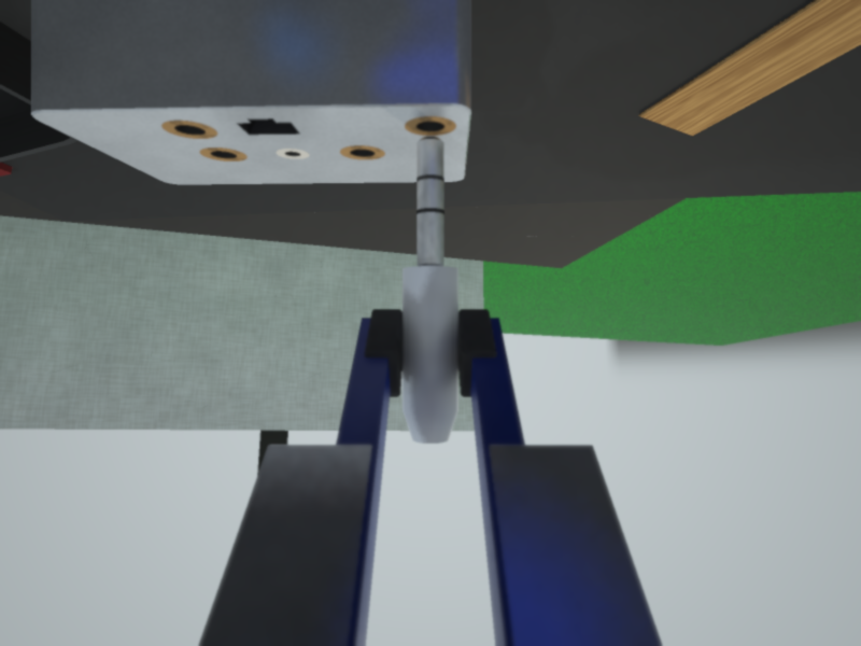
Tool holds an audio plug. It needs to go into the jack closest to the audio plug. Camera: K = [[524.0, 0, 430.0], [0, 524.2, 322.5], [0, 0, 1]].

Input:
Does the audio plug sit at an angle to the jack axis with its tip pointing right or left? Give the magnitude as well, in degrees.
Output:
0°

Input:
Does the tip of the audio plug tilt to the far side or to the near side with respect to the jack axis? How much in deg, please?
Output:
0°

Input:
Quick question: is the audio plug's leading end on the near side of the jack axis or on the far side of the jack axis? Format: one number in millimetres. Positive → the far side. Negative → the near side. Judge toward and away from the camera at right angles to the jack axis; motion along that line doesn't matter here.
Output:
3

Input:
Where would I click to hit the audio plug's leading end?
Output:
(430, 139)

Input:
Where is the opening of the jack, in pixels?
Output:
(430, 126)

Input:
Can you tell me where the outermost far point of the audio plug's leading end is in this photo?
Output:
(430, 142)

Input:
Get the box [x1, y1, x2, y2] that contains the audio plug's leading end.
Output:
[420, 136, 439, 142]

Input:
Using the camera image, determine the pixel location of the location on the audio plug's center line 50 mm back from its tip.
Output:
(430, 355)

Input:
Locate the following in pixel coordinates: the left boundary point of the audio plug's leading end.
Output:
(420, 139)

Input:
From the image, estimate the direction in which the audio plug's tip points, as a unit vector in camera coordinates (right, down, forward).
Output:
[0.00, -1.00, 0.00]

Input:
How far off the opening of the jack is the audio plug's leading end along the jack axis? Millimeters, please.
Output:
2 mm

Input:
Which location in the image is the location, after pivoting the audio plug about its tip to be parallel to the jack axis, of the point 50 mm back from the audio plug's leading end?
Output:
(430, 355)

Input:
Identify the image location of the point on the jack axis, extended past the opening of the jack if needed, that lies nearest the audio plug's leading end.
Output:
(430, 134)

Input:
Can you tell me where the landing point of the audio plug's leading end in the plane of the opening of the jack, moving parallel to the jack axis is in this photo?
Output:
(430, 131)
